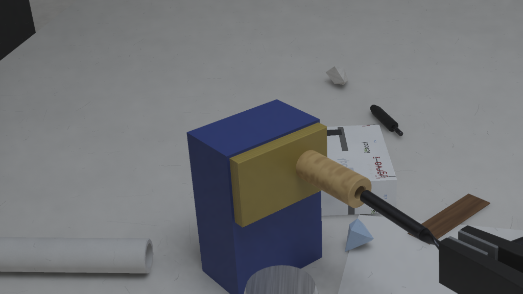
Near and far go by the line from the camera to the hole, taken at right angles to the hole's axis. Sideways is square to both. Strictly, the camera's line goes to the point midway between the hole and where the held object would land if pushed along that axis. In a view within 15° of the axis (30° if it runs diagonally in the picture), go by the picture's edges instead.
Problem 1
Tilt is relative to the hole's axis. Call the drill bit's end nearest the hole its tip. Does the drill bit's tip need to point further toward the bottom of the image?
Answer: Yes
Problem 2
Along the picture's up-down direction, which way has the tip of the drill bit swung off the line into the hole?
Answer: Upward
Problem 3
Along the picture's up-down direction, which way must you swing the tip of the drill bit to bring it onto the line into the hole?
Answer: Downward
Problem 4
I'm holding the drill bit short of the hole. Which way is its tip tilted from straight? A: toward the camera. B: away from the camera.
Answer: A
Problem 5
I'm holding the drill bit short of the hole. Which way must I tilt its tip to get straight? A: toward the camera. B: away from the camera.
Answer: B
